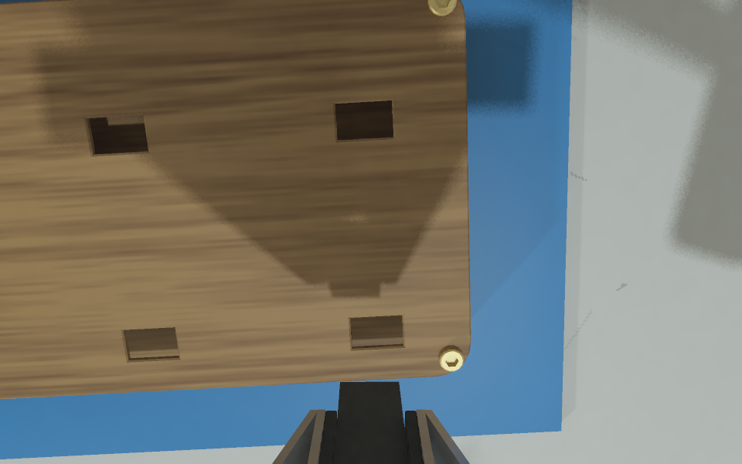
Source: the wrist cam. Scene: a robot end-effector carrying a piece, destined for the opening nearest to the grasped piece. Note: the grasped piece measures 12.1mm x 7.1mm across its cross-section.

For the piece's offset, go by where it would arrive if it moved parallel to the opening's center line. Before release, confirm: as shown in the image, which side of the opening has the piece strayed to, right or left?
Left

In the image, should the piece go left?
No

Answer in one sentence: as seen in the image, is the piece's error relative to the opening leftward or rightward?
Its error is leftward.

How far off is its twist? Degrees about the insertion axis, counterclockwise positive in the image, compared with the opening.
-3

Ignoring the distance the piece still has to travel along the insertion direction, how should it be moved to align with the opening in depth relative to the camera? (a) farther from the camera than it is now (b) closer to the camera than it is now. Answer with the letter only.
a

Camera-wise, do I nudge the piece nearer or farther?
farther

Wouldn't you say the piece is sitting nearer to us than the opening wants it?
Yes
